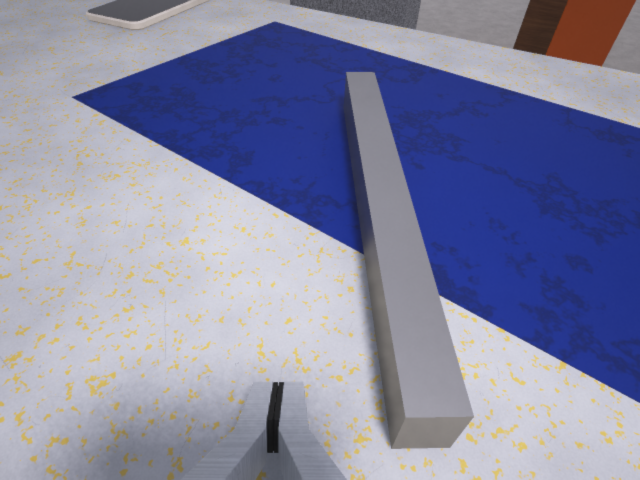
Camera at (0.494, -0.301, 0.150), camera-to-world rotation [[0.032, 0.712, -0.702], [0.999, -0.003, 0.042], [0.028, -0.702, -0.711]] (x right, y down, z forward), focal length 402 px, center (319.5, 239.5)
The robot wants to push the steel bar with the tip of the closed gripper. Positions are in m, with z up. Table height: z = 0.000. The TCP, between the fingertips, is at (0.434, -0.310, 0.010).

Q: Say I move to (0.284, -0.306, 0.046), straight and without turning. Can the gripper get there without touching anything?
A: Yes.

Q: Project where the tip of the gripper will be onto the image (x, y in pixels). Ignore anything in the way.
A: (293, 100)

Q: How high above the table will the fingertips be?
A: 0.046 m
